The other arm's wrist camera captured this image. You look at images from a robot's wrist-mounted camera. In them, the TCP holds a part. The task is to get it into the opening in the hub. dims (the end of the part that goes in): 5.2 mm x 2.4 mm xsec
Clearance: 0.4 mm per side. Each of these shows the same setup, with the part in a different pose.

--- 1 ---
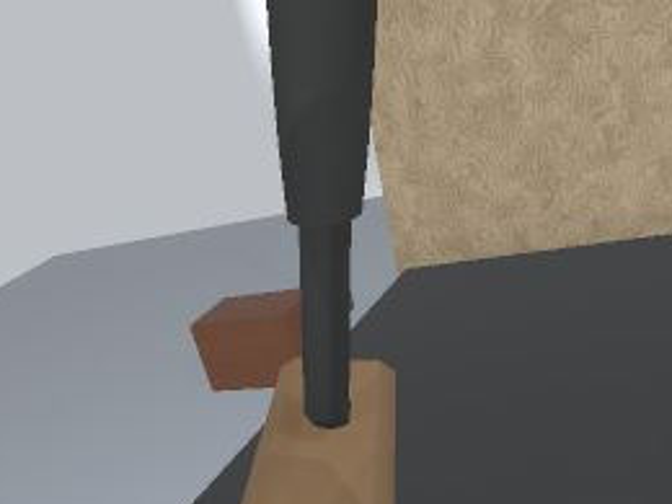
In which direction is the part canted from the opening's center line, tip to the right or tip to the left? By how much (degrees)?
right, 1°
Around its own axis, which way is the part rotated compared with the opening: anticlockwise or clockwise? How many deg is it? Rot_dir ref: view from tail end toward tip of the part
clockwise, 16°
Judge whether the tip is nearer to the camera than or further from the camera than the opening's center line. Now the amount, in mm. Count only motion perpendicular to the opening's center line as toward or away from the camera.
nearer, 2.9 mm
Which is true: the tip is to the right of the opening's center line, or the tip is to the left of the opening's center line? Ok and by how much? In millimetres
left, 0.3 mm

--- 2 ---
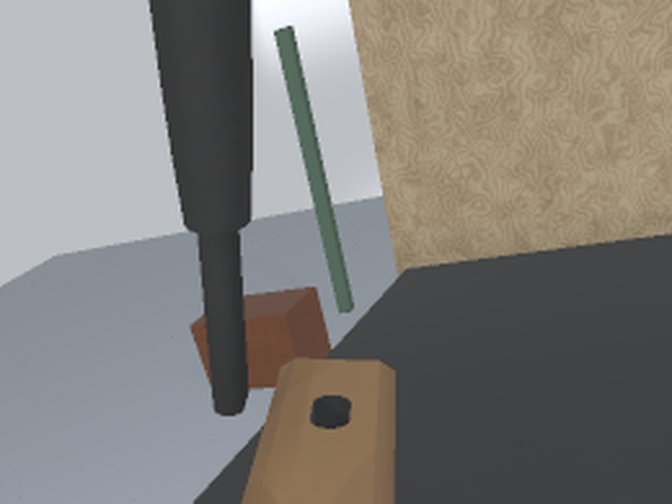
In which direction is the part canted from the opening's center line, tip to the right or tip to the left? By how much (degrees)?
0°
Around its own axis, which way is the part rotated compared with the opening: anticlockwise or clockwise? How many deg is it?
anticlockwise, 1°
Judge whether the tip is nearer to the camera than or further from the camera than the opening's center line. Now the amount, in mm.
further, 0.6 mm
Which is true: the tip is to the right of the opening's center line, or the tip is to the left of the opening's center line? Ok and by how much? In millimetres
left, 7.7 mm

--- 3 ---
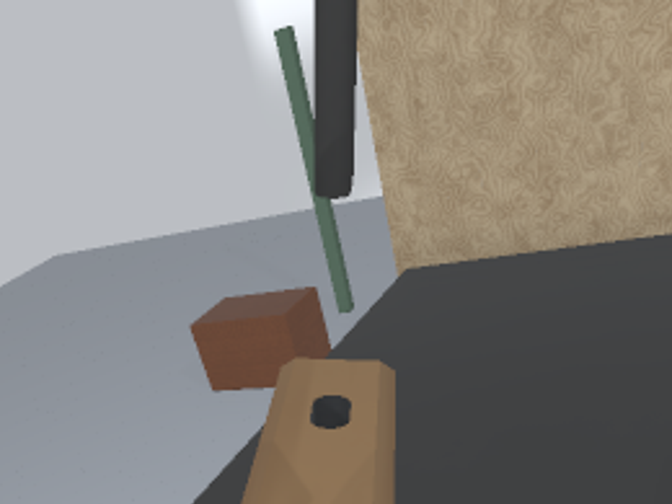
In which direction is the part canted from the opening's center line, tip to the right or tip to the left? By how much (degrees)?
0°
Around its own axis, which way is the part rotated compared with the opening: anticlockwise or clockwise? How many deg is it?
0°
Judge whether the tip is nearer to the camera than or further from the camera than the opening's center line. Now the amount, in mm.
0.0 mm
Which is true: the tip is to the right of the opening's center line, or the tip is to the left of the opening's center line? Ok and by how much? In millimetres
0.0 mm

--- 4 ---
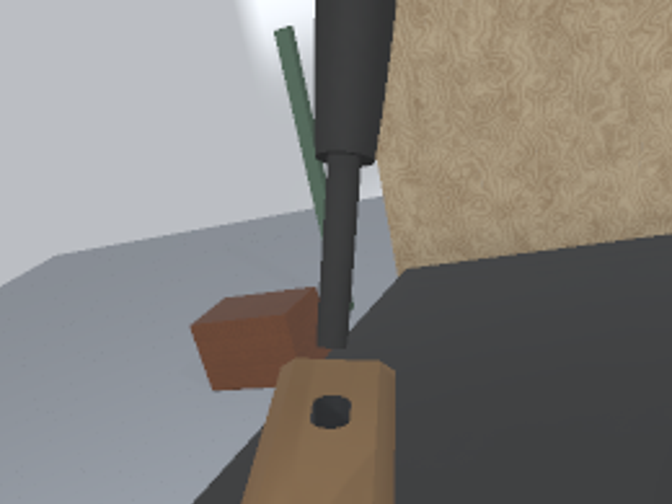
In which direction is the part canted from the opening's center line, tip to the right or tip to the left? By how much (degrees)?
left, 3°
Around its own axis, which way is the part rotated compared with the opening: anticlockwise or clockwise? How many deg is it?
0°
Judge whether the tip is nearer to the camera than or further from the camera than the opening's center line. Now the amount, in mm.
further, 4.1 mm
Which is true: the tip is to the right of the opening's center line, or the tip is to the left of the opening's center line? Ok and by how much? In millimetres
0.0 mm
